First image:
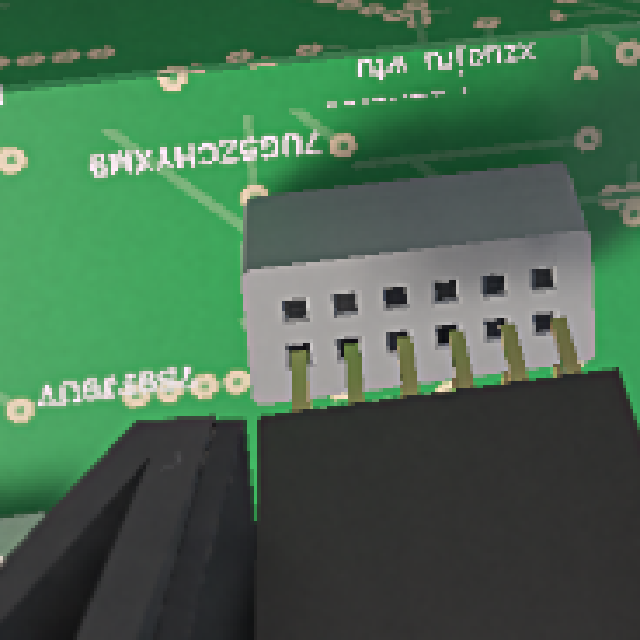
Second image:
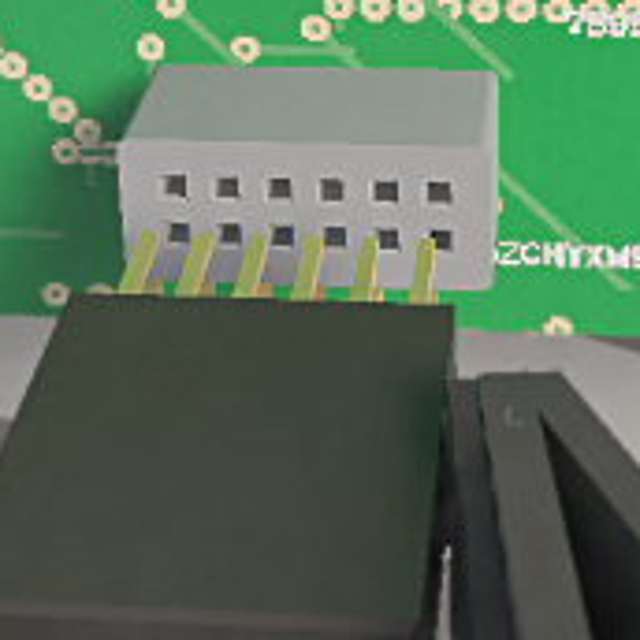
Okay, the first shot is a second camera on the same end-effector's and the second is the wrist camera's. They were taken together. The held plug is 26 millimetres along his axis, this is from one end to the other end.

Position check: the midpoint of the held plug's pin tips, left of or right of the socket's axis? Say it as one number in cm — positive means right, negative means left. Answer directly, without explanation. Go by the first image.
0.0
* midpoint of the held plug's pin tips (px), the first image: [432, 363]
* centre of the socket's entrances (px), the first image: [423, 316]
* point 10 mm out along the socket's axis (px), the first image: [440, 429]
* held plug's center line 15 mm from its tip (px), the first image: [462, 561]
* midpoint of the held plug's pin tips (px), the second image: [289, 266]
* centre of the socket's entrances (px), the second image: [304, 214]
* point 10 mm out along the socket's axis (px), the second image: [272, 336]
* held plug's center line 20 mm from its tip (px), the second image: [207, 573]
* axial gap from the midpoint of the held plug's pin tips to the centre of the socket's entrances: 0.4 cm
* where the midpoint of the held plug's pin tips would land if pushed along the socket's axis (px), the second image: [302, 215]
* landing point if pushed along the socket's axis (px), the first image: [424, 316]
